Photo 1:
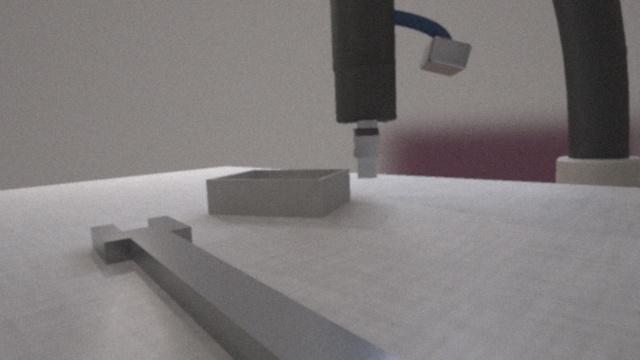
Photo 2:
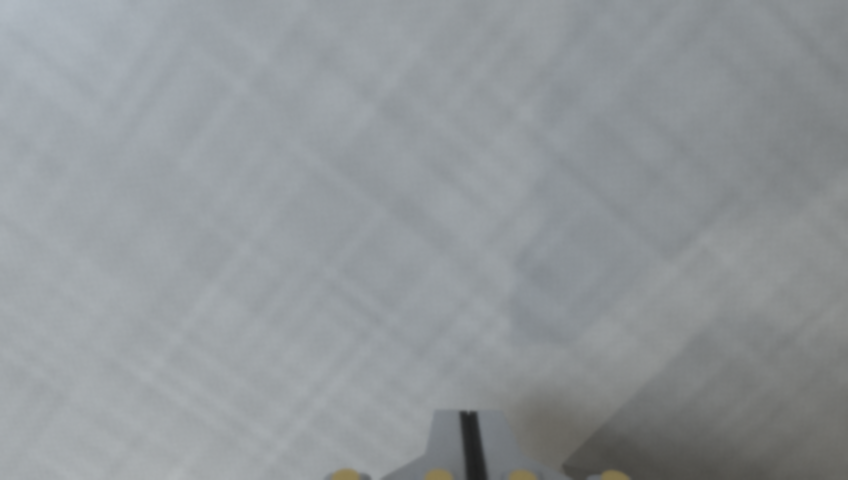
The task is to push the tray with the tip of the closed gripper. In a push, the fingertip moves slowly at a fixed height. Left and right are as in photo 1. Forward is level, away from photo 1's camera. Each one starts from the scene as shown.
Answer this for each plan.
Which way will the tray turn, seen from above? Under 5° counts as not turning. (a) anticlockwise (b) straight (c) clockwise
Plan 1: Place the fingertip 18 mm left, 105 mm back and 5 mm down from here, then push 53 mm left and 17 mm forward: c
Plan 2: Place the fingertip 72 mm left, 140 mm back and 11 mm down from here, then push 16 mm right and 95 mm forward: a
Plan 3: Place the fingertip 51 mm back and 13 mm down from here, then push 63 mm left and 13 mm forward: a
